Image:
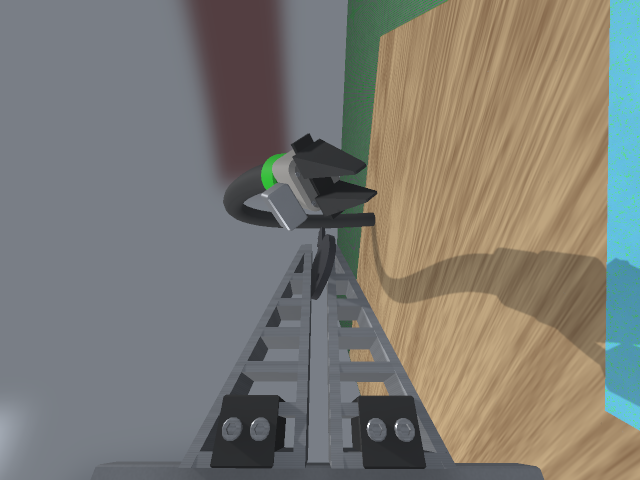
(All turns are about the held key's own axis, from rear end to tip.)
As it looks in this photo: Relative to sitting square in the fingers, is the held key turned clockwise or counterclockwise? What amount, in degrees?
clockwise, 20°

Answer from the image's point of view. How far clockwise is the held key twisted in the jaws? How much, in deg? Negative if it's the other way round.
20
